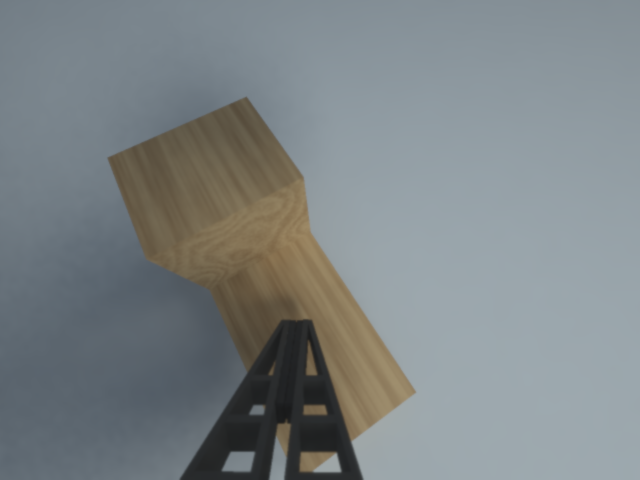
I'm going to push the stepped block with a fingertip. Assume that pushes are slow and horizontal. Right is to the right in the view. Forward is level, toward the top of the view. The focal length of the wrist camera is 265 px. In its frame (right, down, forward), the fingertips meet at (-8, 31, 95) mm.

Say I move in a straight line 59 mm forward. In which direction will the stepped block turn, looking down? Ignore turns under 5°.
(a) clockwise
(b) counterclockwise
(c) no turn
b
